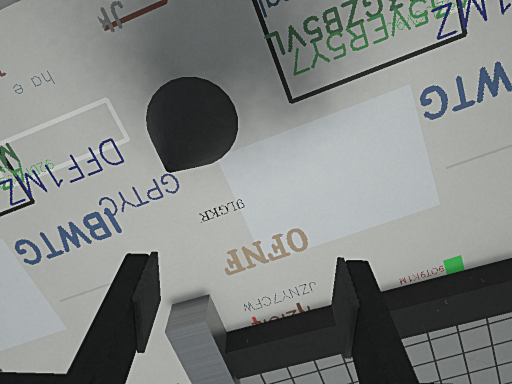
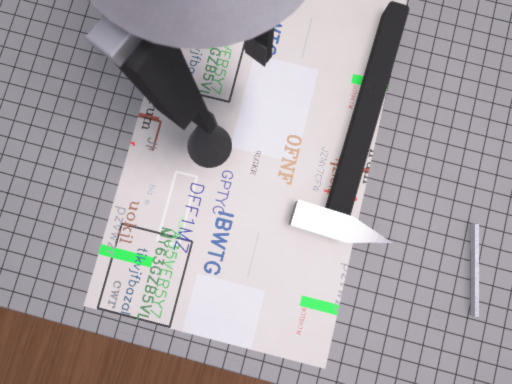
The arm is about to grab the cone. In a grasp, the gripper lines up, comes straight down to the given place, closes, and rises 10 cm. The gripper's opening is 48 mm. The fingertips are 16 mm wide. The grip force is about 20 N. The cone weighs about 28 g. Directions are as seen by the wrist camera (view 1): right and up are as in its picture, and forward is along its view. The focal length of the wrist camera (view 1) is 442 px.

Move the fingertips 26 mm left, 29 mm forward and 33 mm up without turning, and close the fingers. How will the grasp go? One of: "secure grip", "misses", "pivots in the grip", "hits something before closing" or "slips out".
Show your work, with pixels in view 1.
Open fingertips: [101, 163] and [242, 168]
Their height above the table: 62 mm
Way in: clear.
Between the pads: nothing. They close 3 mm short of it.
Answer: misses

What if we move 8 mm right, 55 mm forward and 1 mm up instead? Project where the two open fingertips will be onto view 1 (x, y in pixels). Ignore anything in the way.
[209, 247] and [329, 251]

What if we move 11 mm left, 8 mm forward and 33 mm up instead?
[129, 159] and [293, 164]

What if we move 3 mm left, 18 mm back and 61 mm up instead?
[131, 30] and [336, 38]
